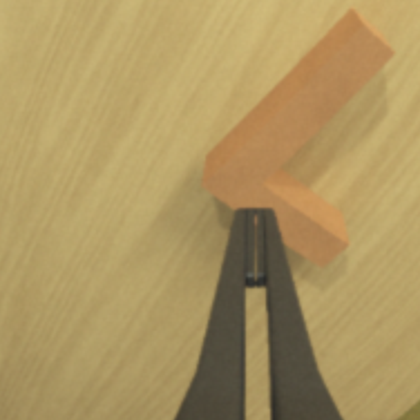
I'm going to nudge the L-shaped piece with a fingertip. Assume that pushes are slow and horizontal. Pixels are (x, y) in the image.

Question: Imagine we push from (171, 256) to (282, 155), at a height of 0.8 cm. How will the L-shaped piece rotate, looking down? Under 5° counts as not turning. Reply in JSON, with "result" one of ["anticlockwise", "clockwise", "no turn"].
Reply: {"result": "no turn"}
